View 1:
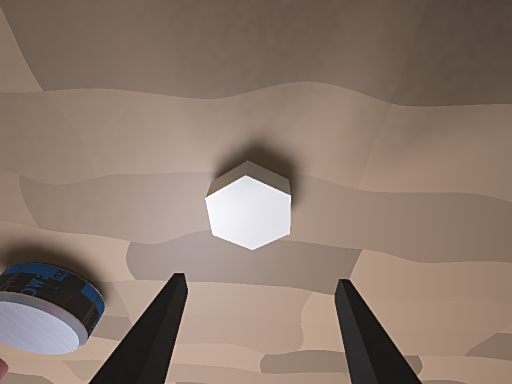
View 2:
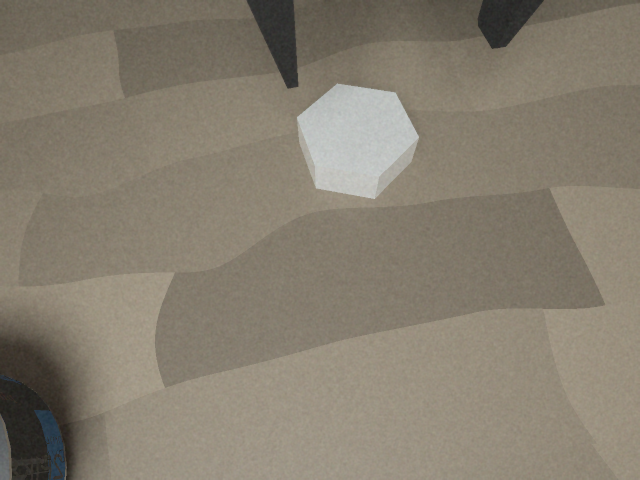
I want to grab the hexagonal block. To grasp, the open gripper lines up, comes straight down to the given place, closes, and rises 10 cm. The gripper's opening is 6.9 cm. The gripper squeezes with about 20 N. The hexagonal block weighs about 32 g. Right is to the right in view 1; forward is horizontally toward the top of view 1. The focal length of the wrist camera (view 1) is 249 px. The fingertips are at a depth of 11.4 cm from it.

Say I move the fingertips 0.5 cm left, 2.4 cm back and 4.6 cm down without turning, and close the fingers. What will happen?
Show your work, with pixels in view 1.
Open fingertips: (202, 246) and (306, 250)
Their height above the table: 1.3 cm
Way in: clear.
The fingers overlap it by 0.4 cm from their tips.
They meet a corner or a slope.
That's too steep for friction to hold.
Answer: It slips out as the fingers close.
